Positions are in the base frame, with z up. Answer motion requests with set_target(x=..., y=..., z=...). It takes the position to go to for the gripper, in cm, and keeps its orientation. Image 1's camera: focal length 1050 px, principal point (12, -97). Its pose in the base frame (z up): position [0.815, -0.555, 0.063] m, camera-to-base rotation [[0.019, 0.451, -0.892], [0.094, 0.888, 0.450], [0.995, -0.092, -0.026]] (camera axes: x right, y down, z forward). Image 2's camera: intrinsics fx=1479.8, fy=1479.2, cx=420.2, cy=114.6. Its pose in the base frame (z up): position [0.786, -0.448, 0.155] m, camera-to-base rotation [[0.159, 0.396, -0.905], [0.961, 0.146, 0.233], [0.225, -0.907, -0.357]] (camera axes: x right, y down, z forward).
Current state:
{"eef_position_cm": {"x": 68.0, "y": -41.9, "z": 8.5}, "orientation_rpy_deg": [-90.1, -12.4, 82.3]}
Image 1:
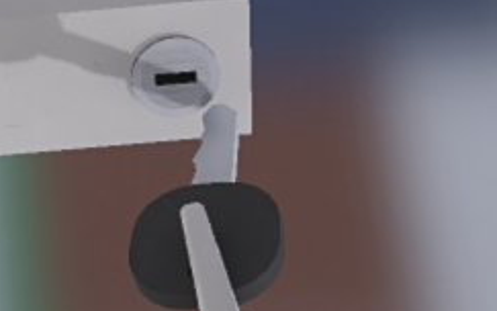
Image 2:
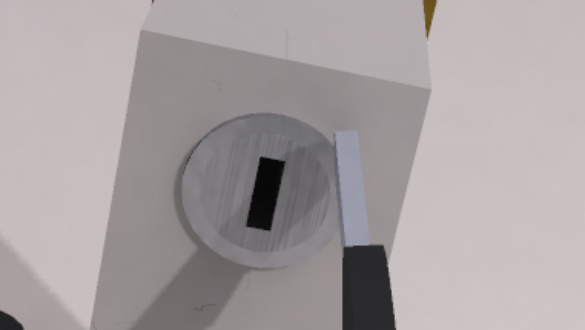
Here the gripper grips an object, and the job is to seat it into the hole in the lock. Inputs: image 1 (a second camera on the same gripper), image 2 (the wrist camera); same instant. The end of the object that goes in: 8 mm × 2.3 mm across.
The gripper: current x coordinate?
68.0

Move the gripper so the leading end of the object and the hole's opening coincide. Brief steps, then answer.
Now at {"x": 68.0, "y": -41.9, "z": 8.5}
Move by {"x": -0.2, "y": -0.7, "z": -0.8}
x: 68.0 - 0.2 = 67.8
y: -41.9 - 0.7 = -42.6
z: 8.5 - 0.8 = 7.7
Answer: set_target(x=67.8, y=-42.6, z=7.7)
